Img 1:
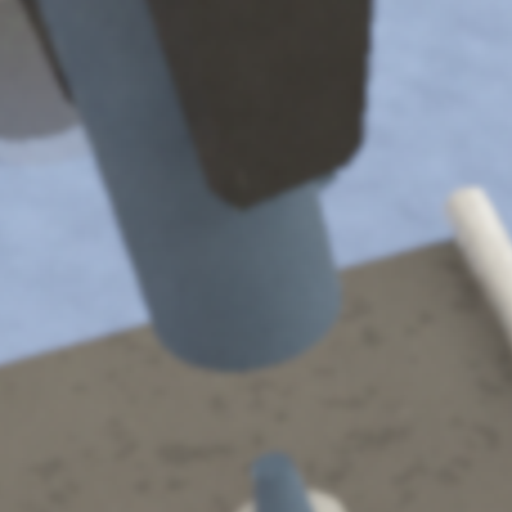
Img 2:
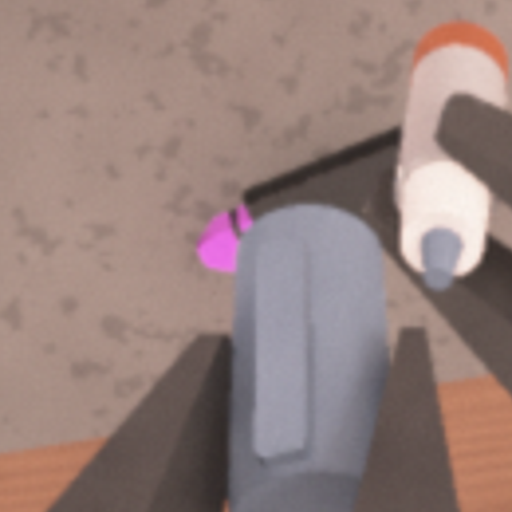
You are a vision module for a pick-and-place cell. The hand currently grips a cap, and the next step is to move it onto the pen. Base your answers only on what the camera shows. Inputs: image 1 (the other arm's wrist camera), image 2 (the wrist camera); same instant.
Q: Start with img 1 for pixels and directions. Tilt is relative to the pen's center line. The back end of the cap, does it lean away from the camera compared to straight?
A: No
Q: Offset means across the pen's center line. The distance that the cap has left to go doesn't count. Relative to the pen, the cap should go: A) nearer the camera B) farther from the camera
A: A
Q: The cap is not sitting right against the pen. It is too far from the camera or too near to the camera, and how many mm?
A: Too far from the camera, by 14.1 mm.
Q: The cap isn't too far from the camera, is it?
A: Yes, it is.
